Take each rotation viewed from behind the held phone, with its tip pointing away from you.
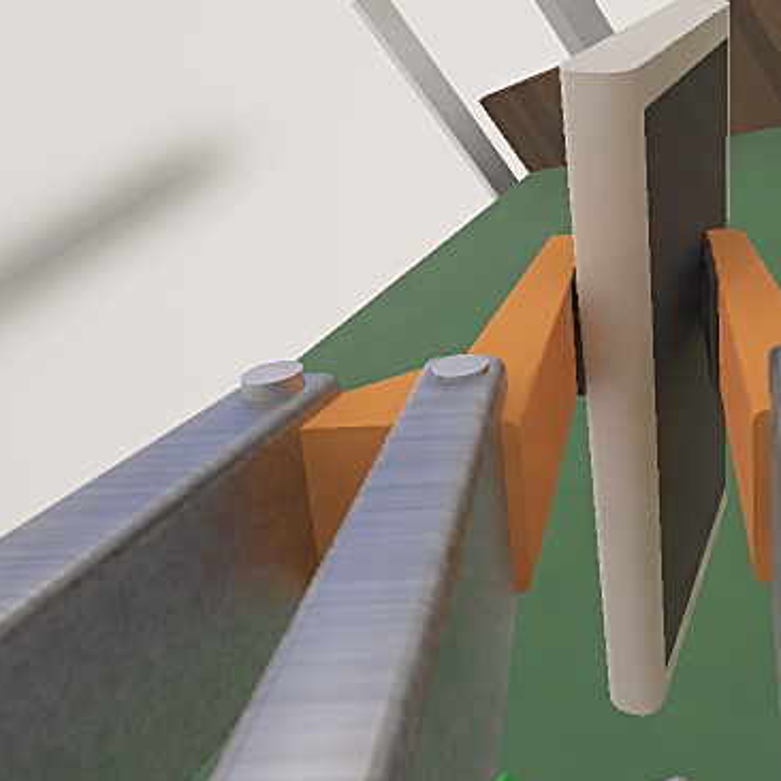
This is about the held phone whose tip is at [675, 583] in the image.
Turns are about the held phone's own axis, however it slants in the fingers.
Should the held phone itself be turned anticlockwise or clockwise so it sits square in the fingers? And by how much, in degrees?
18 degrees anticlockwise

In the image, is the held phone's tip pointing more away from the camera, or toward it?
away
